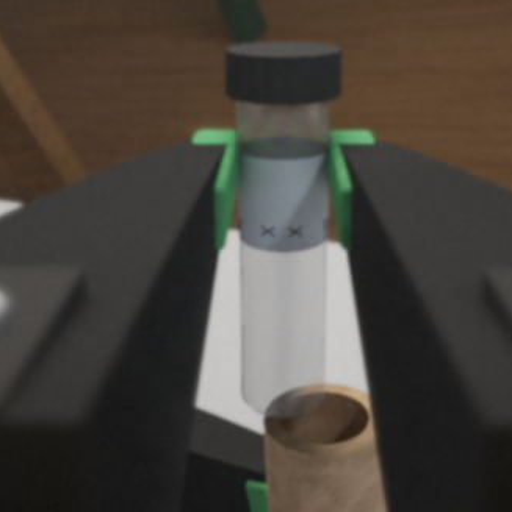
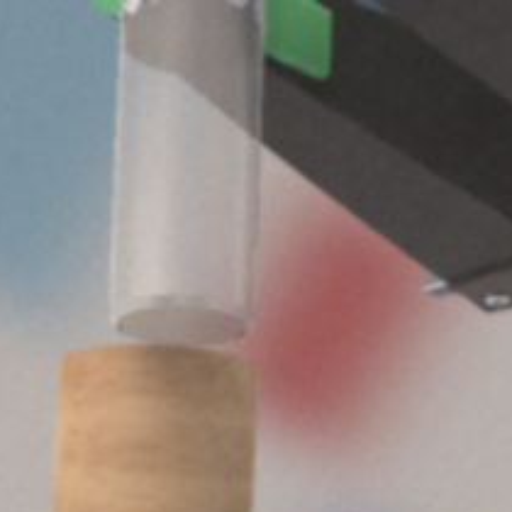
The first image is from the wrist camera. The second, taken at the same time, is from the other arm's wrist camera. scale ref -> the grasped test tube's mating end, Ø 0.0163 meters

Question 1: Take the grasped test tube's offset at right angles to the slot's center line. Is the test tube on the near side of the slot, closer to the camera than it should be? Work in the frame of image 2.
Yes
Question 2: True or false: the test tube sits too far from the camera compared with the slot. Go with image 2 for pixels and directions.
False
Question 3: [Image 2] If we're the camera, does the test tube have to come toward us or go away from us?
away from us
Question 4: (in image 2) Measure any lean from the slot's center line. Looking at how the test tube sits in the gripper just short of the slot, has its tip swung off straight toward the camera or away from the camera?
Its tip has swung 3° toward the camera.
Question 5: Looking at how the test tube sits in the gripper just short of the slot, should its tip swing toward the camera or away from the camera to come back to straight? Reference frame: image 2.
Its tip should swing 3° away from the camera.
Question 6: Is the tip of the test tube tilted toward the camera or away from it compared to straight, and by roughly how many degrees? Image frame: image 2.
Toward the camera, 3°
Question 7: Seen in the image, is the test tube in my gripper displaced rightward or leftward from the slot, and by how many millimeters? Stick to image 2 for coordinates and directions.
Rightward, 2.4 mm
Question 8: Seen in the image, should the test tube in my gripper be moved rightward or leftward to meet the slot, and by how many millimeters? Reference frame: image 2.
Leftward, 2.4 mm
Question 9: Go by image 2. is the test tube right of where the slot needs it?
yes
